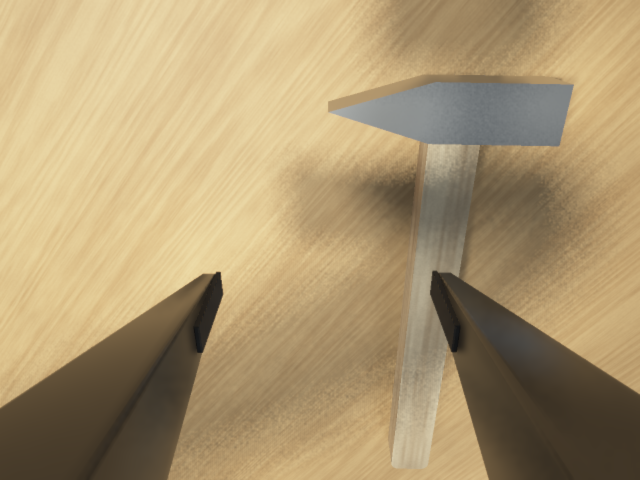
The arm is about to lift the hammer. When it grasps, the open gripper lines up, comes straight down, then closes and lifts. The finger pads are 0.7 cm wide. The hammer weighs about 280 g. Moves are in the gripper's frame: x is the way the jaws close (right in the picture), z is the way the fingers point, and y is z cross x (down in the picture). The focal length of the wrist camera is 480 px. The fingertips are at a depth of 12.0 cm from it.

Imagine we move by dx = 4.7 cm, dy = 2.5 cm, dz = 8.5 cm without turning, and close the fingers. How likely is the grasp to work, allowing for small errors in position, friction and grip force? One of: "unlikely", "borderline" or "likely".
likely

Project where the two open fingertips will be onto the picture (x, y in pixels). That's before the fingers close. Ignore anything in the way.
(374, 229) and (496, 229)

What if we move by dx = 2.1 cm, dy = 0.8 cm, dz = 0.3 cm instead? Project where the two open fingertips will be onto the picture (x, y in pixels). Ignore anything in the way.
(306, 304) and (504, 303)

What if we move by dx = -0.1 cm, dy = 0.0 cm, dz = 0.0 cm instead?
(218, 283) and (426, 282)
